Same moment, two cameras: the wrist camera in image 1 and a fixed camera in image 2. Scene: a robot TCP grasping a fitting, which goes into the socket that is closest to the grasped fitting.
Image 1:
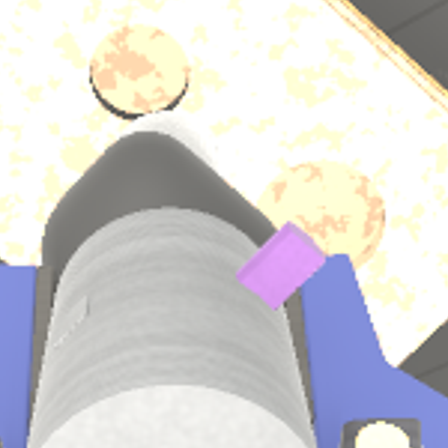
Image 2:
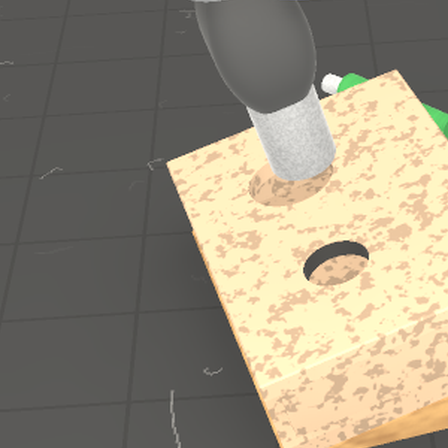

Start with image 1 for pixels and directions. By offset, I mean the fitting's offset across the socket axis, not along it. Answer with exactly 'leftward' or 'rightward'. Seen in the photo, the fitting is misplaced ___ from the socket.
rightward
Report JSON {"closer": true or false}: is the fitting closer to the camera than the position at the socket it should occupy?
{"closer": false}
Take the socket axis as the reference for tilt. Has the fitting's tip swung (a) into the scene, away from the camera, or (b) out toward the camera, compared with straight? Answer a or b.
a
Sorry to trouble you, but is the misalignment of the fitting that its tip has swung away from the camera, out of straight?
Yes
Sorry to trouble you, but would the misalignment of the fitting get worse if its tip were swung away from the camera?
Yes
